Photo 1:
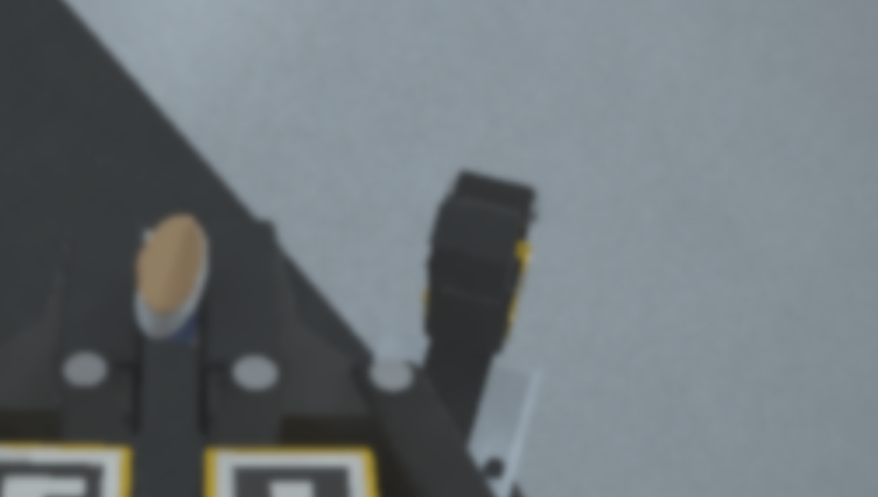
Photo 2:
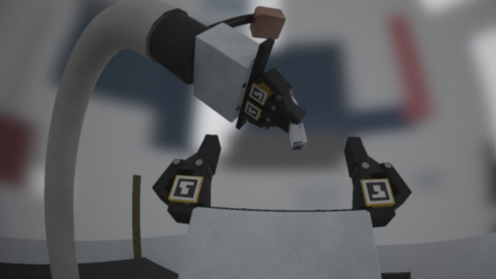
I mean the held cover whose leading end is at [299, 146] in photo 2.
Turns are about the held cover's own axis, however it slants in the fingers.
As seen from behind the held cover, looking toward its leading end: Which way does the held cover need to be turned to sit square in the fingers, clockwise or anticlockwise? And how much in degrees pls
17 degrees anticlockwise
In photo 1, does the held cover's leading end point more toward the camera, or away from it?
Away
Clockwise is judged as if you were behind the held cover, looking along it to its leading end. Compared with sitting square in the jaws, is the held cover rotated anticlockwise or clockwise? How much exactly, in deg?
17 degrees clockwise
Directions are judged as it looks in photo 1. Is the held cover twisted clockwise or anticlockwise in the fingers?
Clockwise
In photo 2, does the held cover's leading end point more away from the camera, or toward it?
Toward
